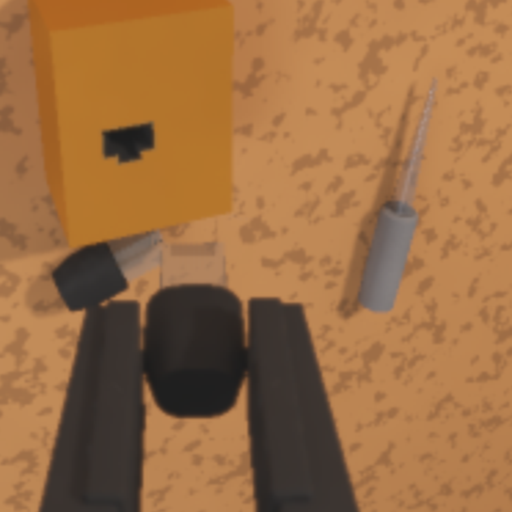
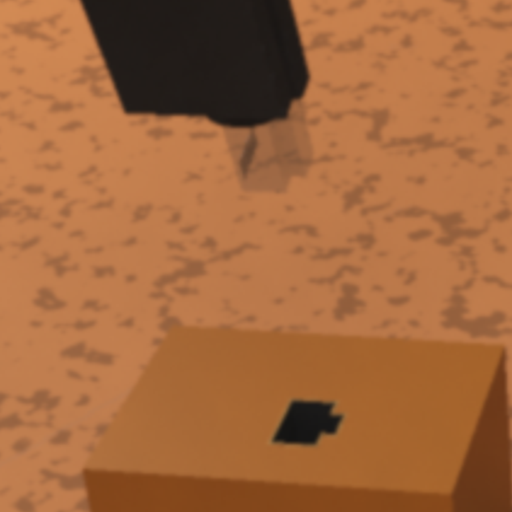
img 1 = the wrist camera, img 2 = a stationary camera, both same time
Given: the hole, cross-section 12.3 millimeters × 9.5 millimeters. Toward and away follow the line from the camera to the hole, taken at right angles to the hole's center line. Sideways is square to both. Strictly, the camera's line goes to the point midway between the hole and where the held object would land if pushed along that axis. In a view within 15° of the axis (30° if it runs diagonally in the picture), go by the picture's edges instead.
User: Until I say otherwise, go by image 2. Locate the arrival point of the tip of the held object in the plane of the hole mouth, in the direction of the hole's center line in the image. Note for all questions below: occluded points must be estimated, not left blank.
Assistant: (304, 422)
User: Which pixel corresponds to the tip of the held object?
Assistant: (273, 164)
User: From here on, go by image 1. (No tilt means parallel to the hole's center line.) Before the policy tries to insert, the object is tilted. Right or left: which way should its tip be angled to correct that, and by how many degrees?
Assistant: Left, 17 degrees
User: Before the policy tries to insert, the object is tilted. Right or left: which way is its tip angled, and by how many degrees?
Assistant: Right, 17 degrees
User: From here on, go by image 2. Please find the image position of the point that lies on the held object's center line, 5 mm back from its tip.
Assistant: (266, 139)
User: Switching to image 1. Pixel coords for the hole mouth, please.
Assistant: (128, 140)
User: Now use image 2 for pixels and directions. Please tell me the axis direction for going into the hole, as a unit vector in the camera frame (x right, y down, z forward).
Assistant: [0.02, 0.85, 0.52]
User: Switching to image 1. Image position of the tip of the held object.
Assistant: (192, 256)
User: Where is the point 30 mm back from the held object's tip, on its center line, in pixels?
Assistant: (195, 380)
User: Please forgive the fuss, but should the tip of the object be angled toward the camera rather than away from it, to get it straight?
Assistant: Yes
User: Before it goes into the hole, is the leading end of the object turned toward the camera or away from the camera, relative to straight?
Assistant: away
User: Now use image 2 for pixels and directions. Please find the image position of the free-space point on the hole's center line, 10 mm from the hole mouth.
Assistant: (297, 368)
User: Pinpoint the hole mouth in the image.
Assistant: (303, 422)
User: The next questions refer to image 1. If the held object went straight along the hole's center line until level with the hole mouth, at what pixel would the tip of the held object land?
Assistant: (128, 140)
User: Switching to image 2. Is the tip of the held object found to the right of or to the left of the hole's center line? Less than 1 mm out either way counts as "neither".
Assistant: neither
